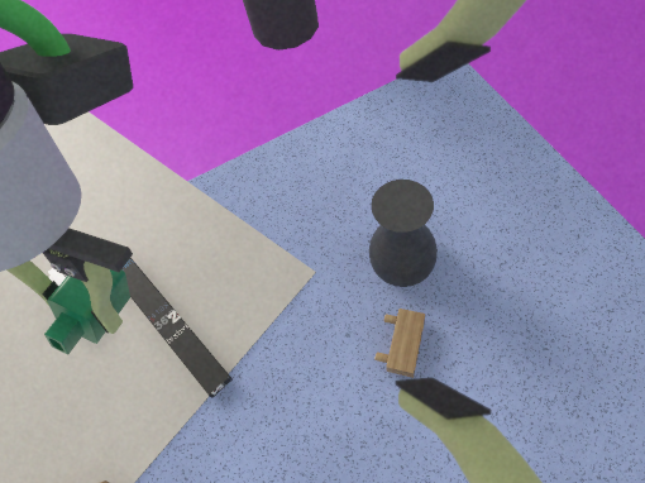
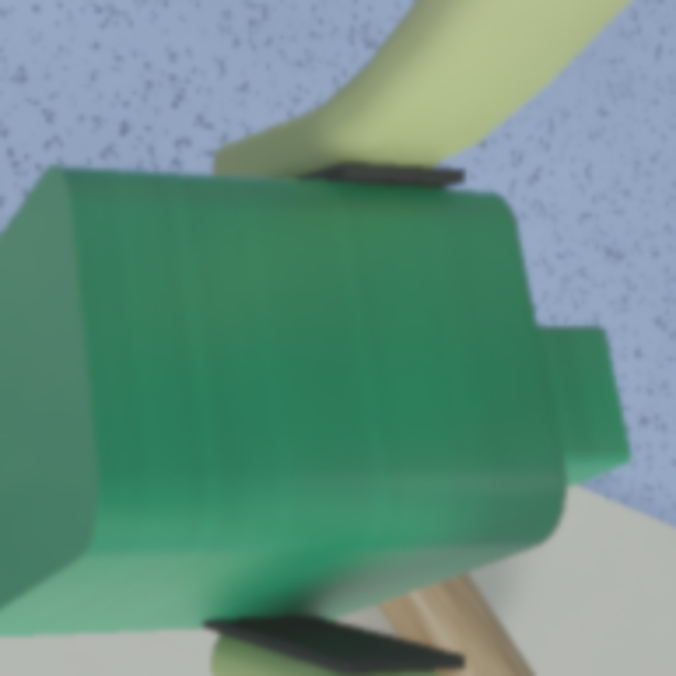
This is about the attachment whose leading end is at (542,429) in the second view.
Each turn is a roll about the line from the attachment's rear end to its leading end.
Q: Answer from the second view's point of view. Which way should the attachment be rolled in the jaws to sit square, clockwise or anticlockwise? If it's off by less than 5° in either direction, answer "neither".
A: clockwise
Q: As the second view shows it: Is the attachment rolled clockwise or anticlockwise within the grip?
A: anticlockwise
